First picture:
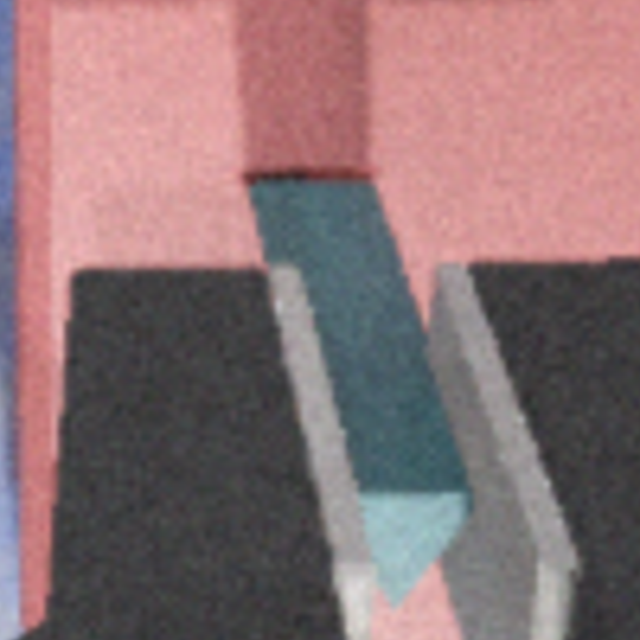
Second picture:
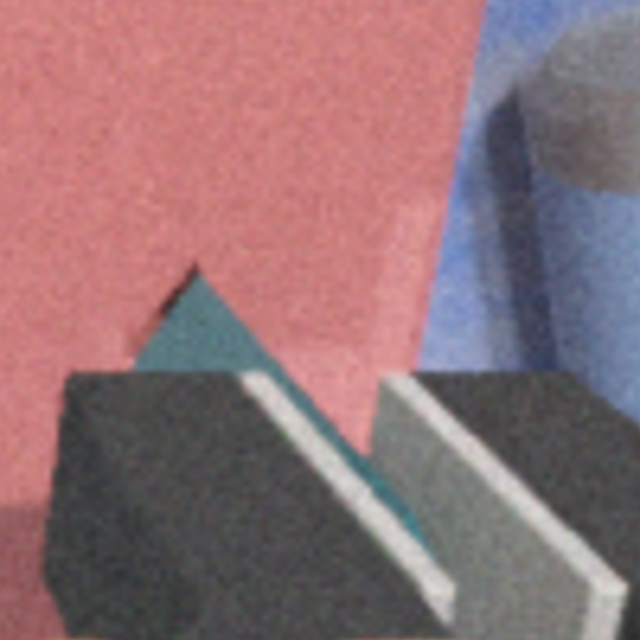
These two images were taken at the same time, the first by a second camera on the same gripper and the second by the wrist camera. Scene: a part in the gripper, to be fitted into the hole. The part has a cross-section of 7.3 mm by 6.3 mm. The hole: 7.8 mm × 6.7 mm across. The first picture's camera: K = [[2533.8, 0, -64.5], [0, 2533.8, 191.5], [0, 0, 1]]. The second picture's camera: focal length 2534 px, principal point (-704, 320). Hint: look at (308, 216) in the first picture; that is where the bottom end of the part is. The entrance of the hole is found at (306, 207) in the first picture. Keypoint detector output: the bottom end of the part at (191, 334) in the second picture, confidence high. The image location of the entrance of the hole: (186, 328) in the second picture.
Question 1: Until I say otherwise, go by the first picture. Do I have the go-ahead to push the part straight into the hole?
Yes. It's lined up and straight, so push it straight in.
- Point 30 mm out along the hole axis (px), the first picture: (386, 488)
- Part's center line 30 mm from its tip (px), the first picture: (390, 501)
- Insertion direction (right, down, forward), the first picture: [0.01, -0.43, 0.90]
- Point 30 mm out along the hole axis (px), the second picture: (368, 548)
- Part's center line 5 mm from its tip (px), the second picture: (217, 366)
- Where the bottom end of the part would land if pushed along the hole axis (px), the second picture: (186, 328)
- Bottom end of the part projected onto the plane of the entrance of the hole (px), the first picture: (306, 208)
